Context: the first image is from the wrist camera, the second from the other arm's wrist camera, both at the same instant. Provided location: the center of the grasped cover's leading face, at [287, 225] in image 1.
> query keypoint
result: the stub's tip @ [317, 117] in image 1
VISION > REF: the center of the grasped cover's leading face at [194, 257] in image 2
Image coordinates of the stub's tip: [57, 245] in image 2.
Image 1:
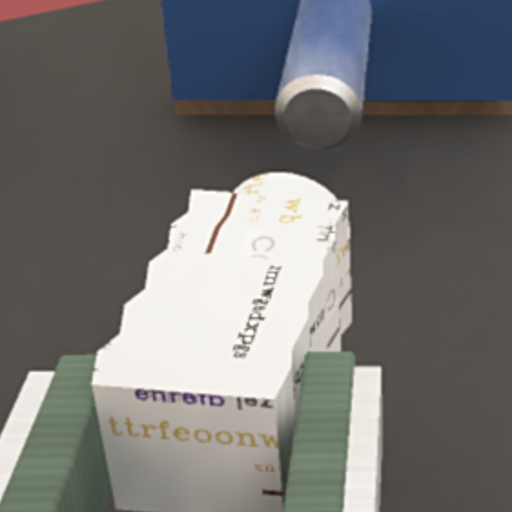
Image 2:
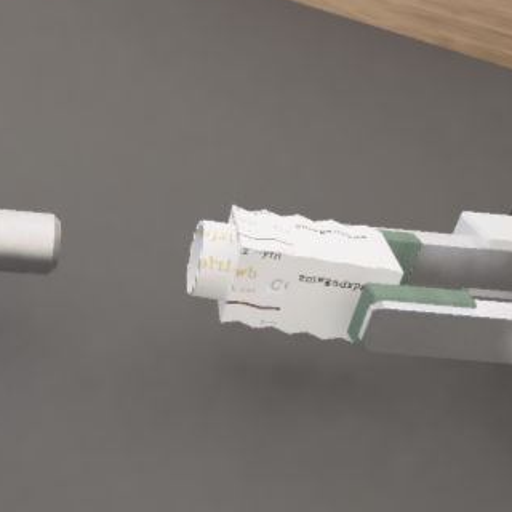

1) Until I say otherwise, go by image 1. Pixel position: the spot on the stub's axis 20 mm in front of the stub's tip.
[308, 170]
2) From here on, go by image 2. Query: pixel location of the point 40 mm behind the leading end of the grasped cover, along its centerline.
[336, 279]
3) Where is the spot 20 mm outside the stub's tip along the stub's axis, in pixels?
[126, 251]
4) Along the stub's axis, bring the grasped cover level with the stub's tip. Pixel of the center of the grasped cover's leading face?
[58, 245]
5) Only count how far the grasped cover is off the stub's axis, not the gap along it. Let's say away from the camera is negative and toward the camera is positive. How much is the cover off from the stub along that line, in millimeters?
+2.2 mm
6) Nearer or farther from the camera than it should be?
nearer
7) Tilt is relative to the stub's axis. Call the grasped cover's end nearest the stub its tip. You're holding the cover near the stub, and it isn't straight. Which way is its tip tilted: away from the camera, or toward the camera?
away
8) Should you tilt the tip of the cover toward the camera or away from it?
toward
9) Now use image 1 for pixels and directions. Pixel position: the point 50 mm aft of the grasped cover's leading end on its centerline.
[195, 446]
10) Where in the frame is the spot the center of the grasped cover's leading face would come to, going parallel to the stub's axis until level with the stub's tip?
[308, 112]
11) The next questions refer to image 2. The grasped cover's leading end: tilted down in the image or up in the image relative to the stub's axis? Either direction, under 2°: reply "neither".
up
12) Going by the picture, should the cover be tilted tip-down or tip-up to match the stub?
tip-down
